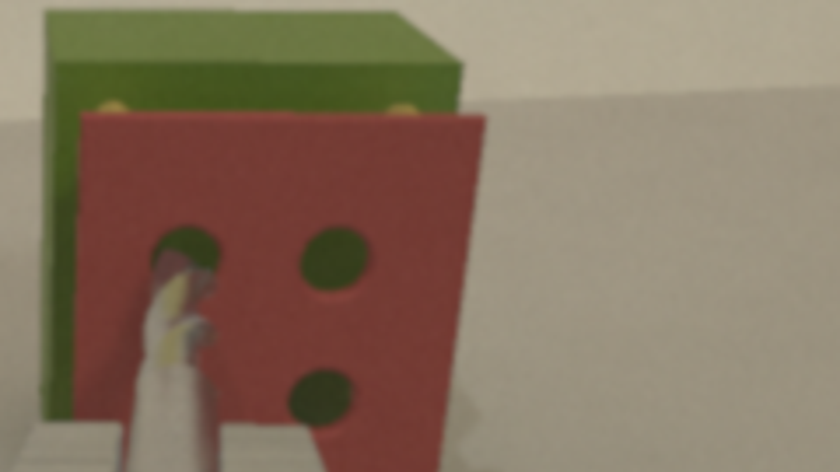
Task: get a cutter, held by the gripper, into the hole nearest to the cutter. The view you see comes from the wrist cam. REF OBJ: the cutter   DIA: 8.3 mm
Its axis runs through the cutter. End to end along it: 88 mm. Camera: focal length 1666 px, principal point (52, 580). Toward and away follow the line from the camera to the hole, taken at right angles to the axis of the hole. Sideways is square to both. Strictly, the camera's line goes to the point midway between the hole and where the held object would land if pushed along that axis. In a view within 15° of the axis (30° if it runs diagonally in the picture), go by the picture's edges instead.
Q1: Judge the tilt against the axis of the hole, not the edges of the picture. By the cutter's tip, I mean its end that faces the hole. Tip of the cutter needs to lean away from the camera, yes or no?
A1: No
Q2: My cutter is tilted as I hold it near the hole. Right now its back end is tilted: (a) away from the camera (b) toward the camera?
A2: b
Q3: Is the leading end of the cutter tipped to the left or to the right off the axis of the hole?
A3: right
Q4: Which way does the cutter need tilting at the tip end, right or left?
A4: Left
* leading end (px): (186, 274)
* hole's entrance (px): (186, 263)
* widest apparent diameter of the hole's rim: 72 px
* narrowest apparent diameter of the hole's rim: 67 px
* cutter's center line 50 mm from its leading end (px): (176, 407)
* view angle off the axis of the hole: 19°
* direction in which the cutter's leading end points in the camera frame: [0.09, -0.43, 0.90]
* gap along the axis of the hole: 5 mm
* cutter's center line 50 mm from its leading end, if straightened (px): (241, 429)
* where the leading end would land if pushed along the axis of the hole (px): (181, 261)
